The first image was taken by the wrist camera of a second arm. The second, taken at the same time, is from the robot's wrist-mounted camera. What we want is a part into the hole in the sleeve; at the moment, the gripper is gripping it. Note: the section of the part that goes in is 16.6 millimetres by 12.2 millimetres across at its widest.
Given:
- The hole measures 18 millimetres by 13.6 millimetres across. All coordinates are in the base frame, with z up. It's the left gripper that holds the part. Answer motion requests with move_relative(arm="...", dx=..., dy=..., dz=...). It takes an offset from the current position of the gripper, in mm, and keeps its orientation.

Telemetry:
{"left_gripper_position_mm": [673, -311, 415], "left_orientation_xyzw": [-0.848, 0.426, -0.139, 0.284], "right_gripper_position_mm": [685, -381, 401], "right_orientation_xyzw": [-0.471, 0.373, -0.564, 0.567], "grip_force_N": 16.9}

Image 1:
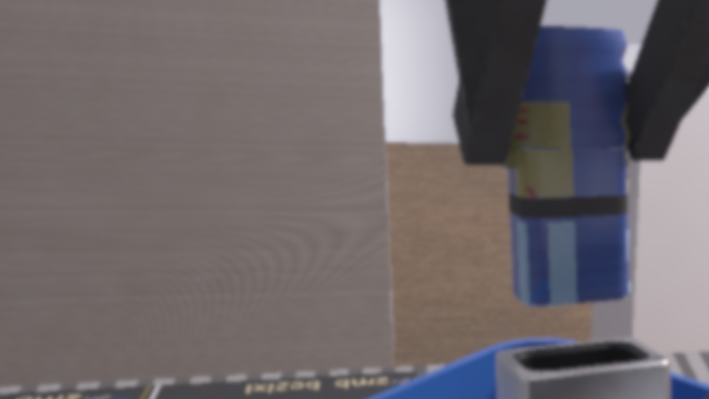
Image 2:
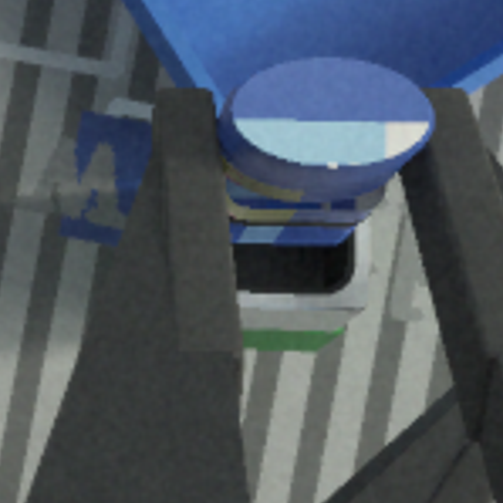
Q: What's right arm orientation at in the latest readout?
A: [-0.471, 0.373, -0.564, 0.567]
